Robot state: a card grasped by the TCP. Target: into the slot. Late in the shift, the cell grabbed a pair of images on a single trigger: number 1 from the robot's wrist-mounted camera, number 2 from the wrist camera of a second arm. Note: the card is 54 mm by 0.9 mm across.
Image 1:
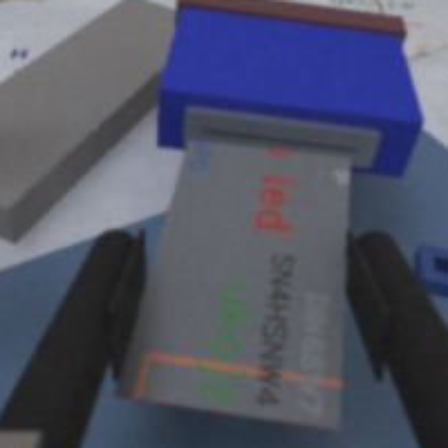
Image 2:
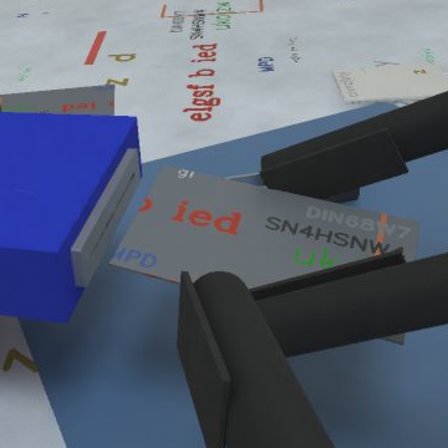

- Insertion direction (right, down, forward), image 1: [0.05, -0.65, 0.76]
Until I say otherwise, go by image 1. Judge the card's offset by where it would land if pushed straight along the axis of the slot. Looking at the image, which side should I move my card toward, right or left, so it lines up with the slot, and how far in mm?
Right, 4.0 mm
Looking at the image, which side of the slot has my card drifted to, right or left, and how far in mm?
Left, 4.0 mm
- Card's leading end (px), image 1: (268, 149)
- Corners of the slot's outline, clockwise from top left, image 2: (133, 172), (134, 176), (90, 258), (90, 254)
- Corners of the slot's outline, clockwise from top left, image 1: (205, 129), (355, 148), (354, 151), (204, 132)
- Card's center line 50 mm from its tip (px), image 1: (246, 280)
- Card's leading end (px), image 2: (138, 211)
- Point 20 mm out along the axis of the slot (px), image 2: (170, 216)
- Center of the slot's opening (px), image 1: (280, 140)
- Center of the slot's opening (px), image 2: (113, 212)
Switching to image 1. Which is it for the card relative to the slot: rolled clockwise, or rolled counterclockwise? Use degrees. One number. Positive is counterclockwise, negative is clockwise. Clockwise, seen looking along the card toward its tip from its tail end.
6
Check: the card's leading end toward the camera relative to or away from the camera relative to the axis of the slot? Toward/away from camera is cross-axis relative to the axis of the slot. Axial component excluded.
Toward
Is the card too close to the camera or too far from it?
Too close
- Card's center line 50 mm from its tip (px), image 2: (289, 248)
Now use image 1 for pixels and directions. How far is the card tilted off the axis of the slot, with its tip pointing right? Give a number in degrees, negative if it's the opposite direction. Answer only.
6
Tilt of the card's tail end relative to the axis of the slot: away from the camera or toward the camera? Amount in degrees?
Away, 7°
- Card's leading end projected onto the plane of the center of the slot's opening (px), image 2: (109, 209)
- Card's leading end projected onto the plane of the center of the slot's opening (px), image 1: (269, 130)
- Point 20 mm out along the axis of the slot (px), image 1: (279, 179)
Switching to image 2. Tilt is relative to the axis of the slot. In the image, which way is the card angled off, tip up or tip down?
Tip up
